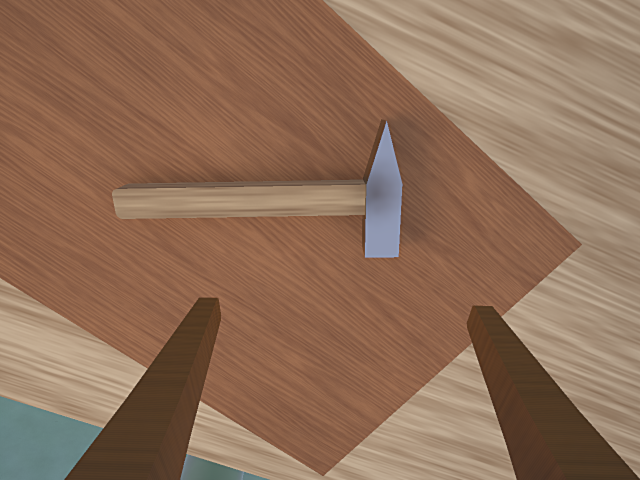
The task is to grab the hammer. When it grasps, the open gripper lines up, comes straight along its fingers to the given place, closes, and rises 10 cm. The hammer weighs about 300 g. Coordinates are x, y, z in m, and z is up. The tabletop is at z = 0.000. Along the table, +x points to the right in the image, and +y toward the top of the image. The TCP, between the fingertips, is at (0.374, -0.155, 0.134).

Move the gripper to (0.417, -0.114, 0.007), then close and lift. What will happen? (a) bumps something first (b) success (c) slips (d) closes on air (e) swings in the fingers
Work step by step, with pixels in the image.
Open fingertips: (327, 153) and (474, 158)
Their height above the table: 0.007 m
Way in: clear.
The fingers overlap it by 0.017 m from their tips.
Width at the pads: 0.018 m
Once gripped, the pads press on it about 15° from head-on.
Weight: about 300 g
Center of mass: (365, 201)
The pads can hold that.
Answer: b
